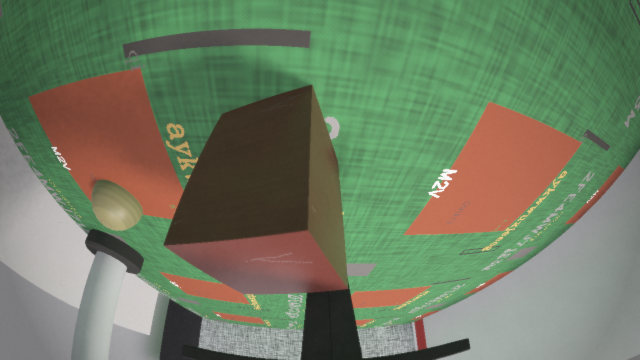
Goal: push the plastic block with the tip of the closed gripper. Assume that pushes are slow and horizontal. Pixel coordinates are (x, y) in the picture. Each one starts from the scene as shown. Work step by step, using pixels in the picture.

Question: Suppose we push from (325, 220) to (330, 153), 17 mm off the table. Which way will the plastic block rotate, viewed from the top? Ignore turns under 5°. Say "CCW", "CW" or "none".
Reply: Center of mass: (274, 191)
Looking along the push, its line passes 21 mm right of the center of mass.
Pushing on the right turns it counterclockwise.
Answer: CCW

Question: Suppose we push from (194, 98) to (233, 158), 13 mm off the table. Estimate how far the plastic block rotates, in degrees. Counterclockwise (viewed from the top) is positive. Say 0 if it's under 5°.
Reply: Center of mass: (274, 191)
Looking along the push, its line passes 20 mm right of the center of mass.
Pushing on the right turns it counterclockwise.
Answer: 37

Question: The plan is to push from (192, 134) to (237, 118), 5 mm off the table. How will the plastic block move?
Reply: Center of mass: (274, 191)
Looking along the push, its line passes 20 mm left of the center of mass.
Pushing on the left turns it clockwise.
Answer: It slides, and turns clockwise by about 25° (seen from above).

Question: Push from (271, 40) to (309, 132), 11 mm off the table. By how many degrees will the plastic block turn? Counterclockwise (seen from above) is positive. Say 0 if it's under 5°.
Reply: Center of mass: (274, 191)
Looking along the push, its line passes 15 mm left of the center of mass.
Pushing on the left turns it clockwise.
Answer: -30

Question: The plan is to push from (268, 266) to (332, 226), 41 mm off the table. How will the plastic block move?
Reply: Center of mass: (274, 191)
Looking along the push, its line passes 24 mm right of the center of mass.
Pushing on the right turns it counterclockwise.
Answer: It slides, and turns counterclockwise by about 25° (seen from above).

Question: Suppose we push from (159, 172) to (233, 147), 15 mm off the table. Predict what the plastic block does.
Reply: Center of mass: (274, 191)
Looking along the push, its line passes 13 mm left of the center of mass.
Pushing on the left turns it clockwise.
Answer: It slides, and turns clockwise by about 20° (seen from above).
